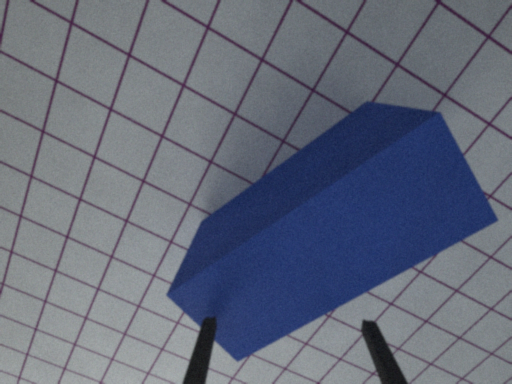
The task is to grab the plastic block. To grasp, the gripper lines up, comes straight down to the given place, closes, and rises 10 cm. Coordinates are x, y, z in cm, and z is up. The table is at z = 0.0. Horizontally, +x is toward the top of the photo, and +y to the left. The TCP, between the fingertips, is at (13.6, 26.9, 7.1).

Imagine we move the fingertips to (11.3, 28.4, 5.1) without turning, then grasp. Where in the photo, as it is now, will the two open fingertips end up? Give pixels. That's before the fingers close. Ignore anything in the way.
(195, 324) and (313, 327)

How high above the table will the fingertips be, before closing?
5.1 cm

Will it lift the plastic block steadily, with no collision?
No.
